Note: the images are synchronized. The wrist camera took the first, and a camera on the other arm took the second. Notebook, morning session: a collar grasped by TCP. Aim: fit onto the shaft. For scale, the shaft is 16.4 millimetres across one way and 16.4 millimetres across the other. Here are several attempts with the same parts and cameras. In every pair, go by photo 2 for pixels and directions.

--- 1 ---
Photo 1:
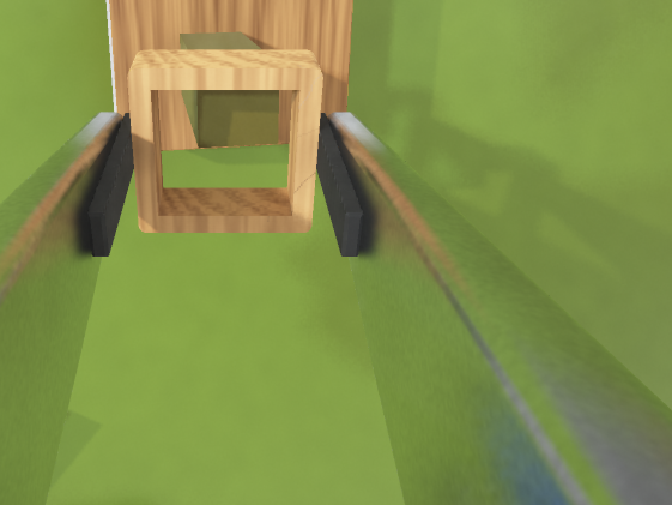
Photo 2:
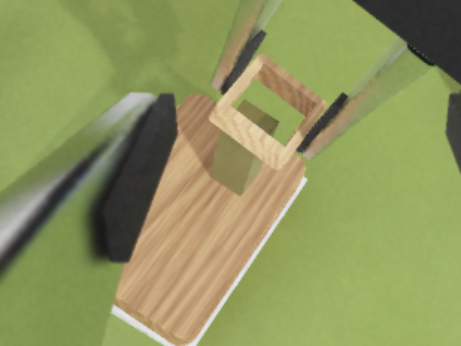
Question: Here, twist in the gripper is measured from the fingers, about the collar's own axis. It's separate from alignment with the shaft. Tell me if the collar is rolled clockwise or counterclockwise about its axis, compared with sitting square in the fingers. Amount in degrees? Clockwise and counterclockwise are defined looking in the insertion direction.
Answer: 0°
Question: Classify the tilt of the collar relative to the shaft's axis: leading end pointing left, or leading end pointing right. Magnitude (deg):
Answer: 10° left
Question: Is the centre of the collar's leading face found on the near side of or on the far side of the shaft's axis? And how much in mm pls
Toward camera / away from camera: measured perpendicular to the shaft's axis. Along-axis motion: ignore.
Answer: 2.5 mm to the far side
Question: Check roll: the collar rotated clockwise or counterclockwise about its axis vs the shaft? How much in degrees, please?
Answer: 0°
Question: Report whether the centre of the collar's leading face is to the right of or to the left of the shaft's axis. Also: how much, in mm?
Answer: 4.2 mm right
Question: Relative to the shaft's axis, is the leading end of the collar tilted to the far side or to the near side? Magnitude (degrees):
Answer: 5° to the near side
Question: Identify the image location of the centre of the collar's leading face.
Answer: (264, 117)
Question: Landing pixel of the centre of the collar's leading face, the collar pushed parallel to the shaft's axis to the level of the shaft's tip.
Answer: (262, 123)

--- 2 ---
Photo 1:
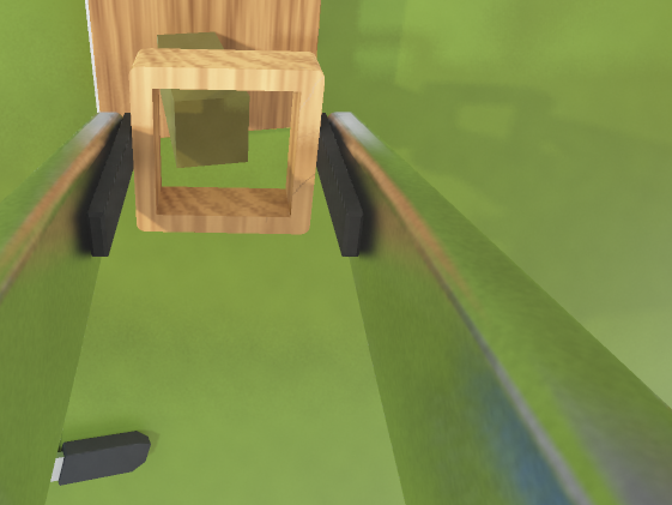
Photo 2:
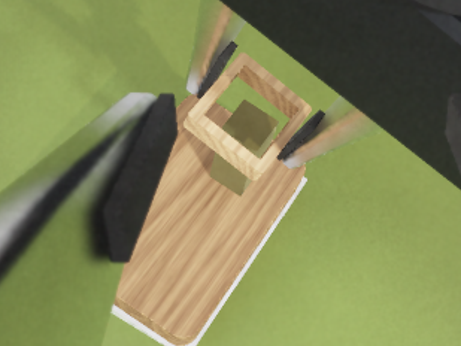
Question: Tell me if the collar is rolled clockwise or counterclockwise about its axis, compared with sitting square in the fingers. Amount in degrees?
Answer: 1° clockwise
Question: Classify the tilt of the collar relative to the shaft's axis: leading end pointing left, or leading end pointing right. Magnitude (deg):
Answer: 9° left
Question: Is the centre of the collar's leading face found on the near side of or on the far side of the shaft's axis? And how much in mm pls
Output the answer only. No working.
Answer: 7.7 mm to the near side
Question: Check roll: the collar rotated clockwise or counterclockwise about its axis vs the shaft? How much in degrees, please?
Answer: 1° clockwise
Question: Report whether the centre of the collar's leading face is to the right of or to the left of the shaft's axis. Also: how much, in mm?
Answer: 2.5 mm left
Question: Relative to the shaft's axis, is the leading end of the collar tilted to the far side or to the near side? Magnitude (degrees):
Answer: 5° to the far side
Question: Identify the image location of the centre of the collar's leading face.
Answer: (244, 121)
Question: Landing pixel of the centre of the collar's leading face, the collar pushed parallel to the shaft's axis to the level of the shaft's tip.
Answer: (238, 140)

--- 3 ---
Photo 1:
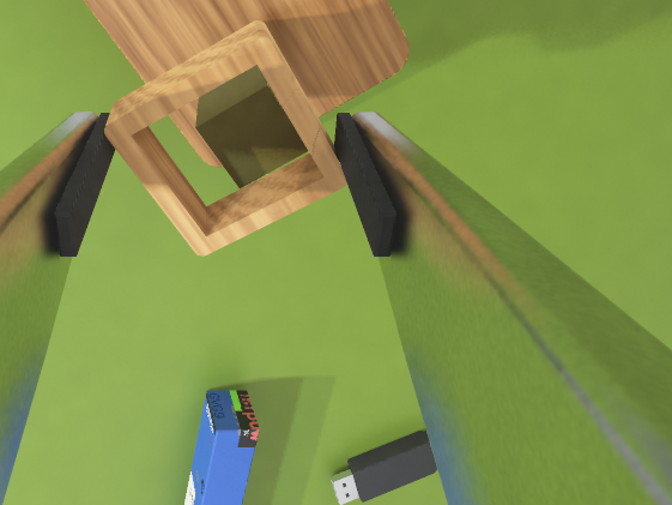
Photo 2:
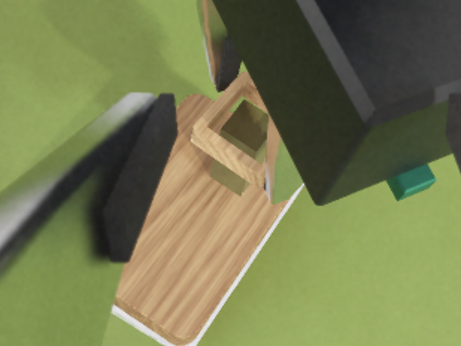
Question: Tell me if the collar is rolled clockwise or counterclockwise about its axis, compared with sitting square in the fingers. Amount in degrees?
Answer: 31° counterclockwise
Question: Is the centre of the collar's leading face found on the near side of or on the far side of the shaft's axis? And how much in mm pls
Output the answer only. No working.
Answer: 5.5 mm to the near side
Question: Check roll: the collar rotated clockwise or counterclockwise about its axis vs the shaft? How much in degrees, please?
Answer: 2° clockwise
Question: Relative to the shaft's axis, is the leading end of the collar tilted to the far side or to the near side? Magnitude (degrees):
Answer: 2° to the near side
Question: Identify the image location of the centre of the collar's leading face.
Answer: (250, 135)
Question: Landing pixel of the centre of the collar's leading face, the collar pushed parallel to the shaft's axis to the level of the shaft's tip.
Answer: (249, 137)

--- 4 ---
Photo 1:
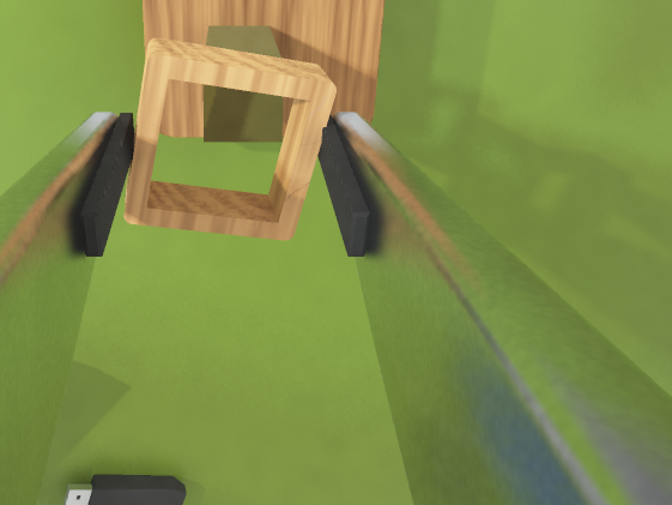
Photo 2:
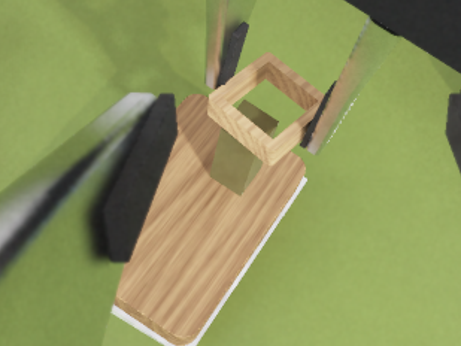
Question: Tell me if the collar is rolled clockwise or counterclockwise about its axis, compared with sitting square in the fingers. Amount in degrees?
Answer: 12° clockwise
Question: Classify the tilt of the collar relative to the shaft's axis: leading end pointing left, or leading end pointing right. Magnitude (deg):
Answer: 5° right
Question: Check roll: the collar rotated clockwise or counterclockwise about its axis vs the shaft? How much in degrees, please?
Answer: 11° clockwise
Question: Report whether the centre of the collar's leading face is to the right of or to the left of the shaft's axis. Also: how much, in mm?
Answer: 5.1 mm right
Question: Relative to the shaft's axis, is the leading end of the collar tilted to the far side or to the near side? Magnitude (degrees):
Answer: 6° to the near side
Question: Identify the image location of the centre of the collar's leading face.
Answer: (267, 115)
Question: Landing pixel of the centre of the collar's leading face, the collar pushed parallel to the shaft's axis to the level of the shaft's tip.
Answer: (263, 126)

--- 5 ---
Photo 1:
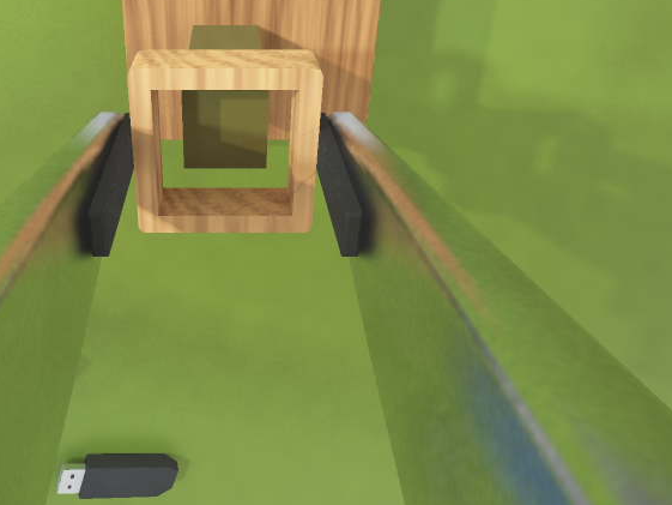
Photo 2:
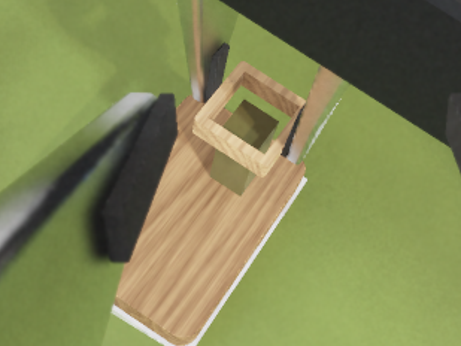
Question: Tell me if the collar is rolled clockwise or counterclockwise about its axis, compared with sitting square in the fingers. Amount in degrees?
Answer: 0°
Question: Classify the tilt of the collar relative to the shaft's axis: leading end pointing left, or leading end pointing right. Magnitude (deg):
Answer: 0°
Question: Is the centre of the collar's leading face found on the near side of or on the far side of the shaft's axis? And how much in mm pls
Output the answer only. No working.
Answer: 0.0 mm
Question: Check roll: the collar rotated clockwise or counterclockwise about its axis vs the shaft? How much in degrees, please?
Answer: 0°
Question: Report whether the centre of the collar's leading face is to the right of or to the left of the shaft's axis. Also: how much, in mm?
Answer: 0.0 mm
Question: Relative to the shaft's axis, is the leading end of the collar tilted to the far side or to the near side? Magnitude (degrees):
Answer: 0°
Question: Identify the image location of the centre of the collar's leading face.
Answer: (250, 124)
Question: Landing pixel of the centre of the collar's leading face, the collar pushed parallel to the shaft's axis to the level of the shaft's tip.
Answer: (250, 125)

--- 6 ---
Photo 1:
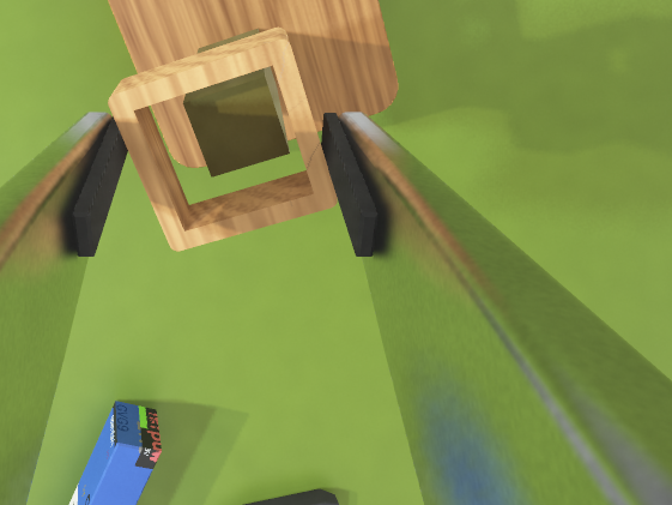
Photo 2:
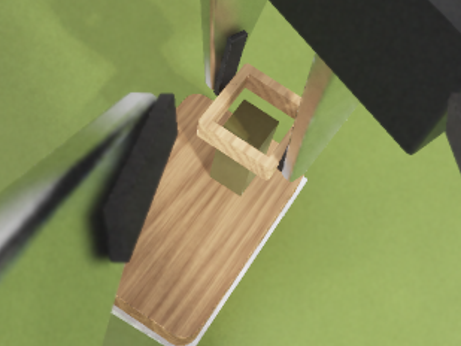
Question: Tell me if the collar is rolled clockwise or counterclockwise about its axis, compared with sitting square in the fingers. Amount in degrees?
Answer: 19° counterclockwise
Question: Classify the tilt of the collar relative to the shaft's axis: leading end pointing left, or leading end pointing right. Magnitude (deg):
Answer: 0°
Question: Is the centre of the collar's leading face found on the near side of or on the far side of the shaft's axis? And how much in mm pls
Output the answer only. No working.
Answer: 0.8 mm to the near side
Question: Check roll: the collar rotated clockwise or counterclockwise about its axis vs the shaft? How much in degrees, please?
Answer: 0°
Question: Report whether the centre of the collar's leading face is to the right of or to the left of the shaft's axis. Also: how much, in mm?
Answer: 1.8 mm right
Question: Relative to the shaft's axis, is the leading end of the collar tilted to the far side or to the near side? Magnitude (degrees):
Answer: 0°
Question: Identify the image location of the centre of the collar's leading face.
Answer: (254, 127)
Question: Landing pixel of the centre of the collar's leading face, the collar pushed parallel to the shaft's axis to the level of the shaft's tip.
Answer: (254, 128)
